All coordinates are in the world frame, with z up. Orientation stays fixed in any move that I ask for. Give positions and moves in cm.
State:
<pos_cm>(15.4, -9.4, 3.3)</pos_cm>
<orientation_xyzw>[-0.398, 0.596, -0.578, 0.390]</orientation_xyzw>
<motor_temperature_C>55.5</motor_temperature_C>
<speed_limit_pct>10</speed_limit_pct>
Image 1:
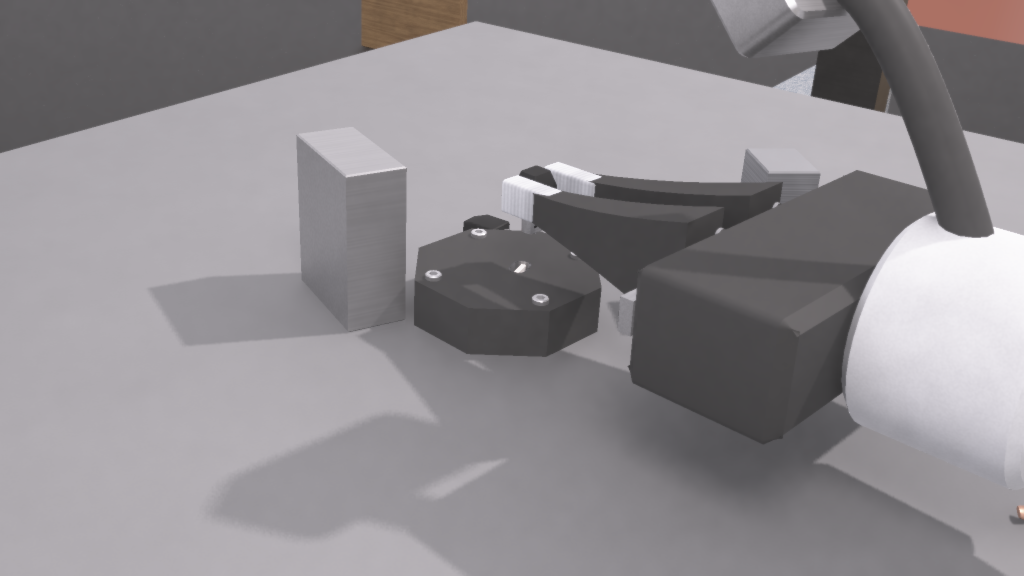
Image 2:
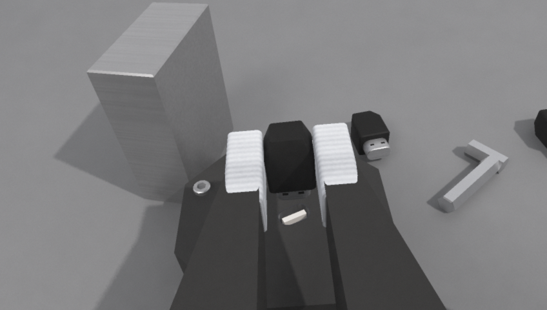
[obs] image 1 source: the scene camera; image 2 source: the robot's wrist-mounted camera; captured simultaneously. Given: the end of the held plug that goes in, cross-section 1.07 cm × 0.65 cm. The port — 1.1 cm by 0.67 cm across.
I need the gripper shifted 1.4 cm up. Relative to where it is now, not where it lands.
(0.0, 0.0, 1.4)
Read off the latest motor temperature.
55.5 C
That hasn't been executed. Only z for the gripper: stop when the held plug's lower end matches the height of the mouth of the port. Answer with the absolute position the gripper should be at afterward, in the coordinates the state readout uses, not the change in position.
(15.4, -9.4, 1.5)
